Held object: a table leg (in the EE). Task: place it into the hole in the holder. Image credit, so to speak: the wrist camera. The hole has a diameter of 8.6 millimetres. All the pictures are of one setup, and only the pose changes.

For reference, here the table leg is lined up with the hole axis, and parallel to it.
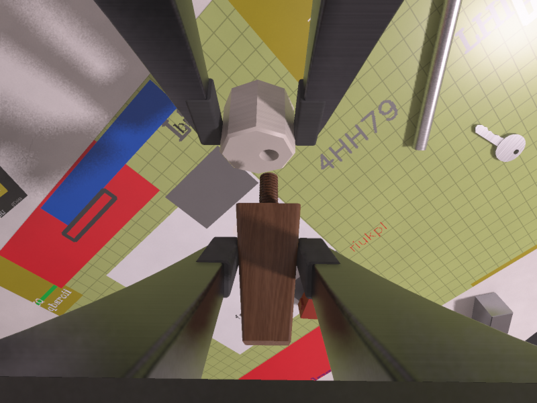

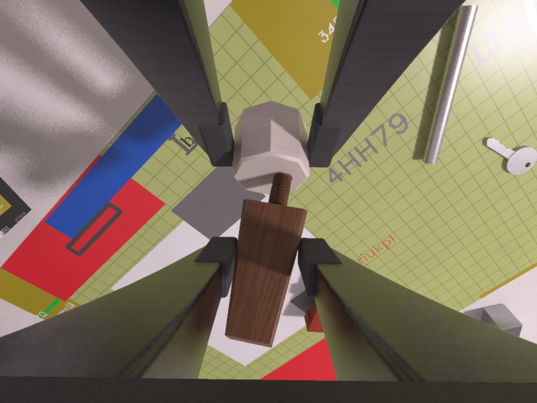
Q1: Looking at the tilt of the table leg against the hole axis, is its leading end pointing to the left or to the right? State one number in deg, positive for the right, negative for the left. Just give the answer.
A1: 10
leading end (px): (282, 177)

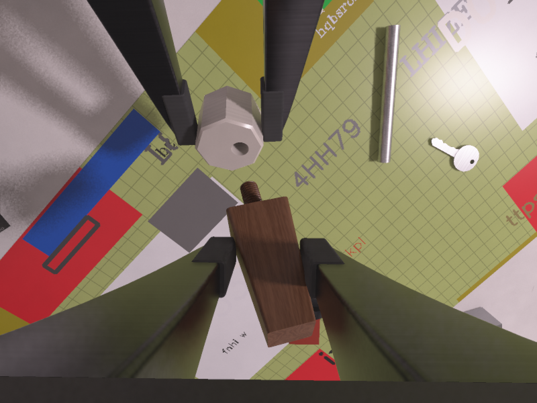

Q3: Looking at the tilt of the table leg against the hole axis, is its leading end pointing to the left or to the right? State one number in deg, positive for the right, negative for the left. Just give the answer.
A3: -11
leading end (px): (248, 186)

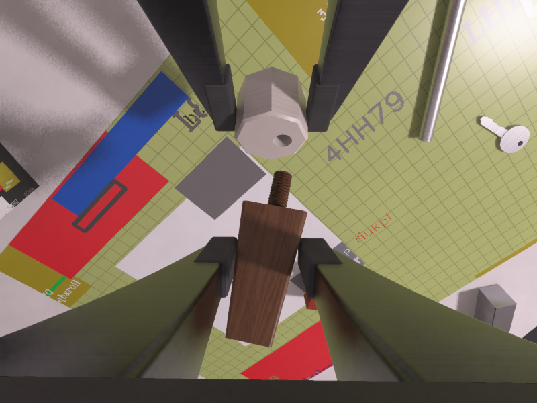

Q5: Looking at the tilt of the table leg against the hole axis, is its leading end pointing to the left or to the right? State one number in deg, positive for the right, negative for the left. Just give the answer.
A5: 11
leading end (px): (283, 174)

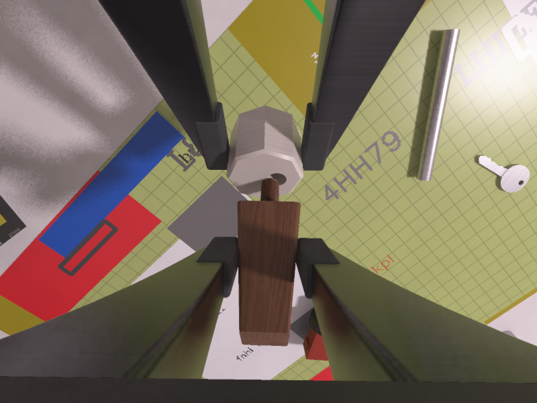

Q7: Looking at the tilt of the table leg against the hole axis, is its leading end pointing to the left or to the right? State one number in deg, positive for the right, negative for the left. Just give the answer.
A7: 1
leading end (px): (270, 183)

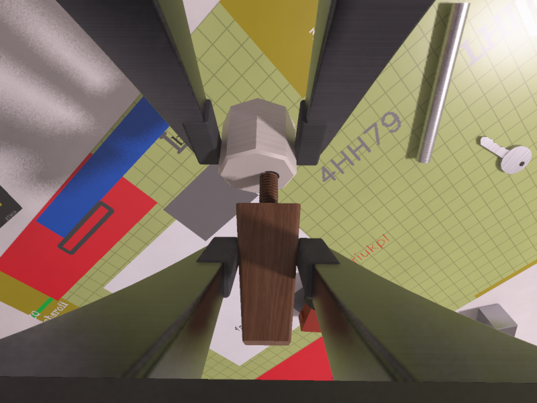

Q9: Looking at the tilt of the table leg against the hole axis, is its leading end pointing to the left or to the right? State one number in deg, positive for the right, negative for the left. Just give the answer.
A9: 0
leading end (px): (268, 176)

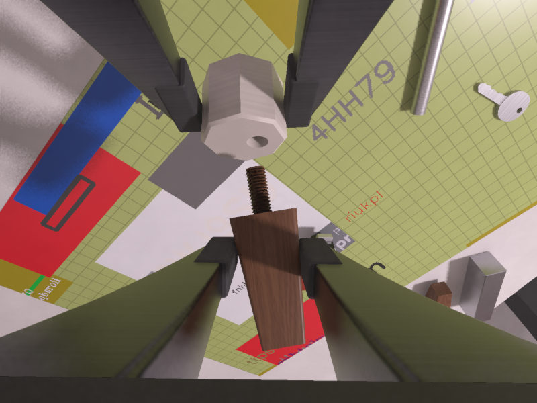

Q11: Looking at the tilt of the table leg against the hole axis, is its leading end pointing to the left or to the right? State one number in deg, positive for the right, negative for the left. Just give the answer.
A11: -6
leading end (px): (255, 168)

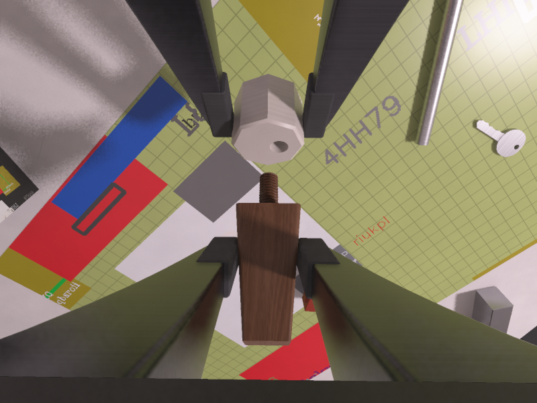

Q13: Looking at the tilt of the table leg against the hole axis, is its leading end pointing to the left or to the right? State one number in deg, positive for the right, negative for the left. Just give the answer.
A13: 0
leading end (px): (268, 176)
